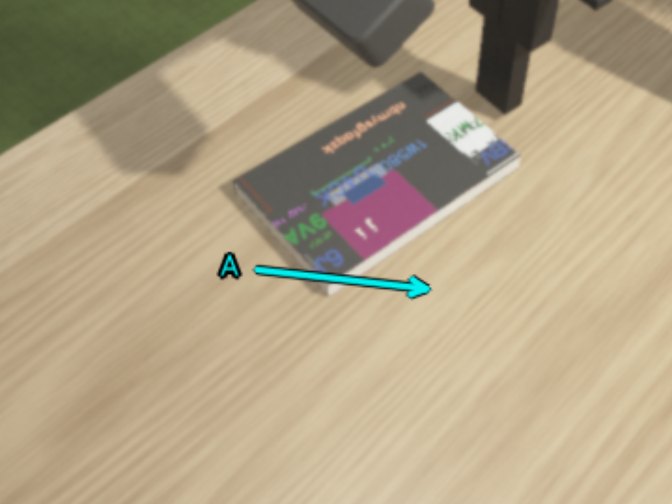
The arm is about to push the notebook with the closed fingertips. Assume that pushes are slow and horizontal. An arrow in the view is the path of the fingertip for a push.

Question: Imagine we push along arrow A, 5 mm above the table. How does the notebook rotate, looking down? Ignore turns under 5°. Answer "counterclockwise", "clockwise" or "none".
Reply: counterclockwise
